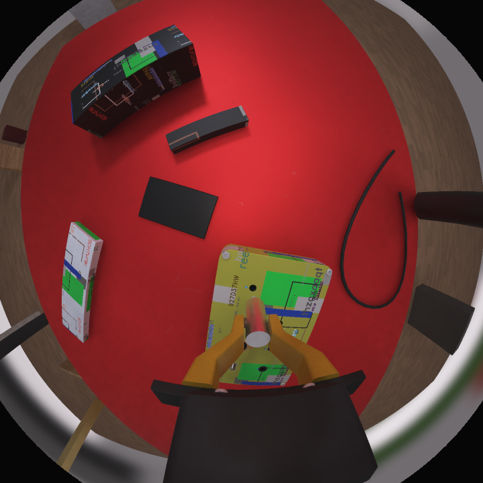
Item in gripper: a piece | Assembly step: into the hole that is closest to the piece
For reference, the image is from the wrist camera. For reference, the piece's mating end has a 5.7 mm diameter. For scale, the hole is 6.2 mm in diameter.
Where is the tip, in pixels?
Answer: (253, 298)
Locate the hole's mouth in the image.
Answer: (252, 288)
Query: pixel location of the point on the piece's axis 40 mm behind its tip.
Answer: (257, 333)
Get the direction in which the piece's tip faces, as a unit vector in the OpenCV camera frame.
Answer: [0.00, -0.27, 0.96]
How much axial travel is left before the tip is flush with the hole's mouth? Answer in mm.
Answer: 18.8 mm
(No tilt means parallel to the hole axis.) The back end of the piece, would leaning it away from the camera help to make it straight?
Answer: No
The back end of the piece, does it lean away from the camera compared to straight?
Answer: Yes
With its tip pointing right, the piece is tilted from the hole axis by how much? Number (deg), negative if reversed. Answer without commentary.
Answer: 3.6
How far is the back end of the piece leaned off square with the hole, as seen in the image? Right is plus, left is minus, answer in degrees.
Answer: -3.6°
